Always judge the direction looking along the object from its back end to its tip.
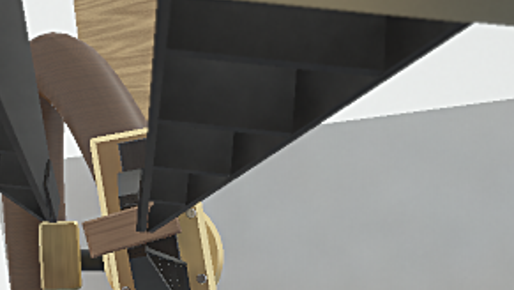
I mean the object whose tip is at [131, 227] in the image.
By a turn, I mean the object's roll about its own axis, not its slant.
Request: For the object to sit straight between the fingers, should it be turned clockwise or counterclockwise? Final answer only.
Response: counterclockwise
